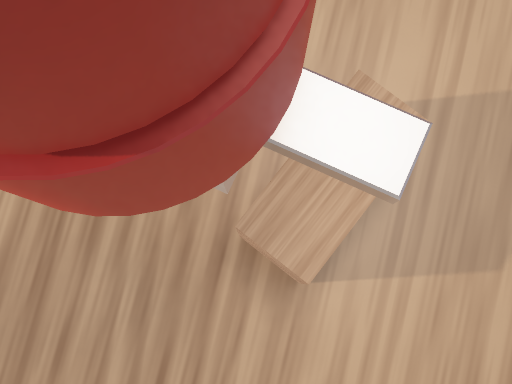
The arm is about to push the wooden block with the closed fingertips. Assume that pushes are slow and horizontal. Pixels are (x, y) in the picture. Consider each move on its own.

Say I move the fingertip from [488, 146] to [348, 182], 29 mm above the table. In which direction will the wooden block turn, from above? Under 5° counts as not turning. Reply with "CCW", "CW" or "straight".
CCW

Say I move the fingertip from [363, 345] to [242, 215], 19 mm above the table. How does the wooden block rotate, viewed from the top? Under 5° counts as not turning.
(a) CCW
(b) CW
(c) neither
b

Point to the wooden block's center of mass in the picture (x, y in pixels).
[326, 185]

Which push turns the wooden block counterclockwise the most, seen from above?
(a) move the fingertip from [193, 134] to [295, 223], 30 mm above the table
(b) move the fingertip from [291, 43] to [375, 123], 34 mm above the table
(a)

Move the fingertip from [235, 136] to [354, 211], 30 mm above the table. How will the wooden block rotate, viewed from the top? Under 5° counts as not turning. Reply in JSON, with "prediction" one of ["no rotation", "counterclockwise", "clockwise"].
{"prediction": "counterclockwise"}
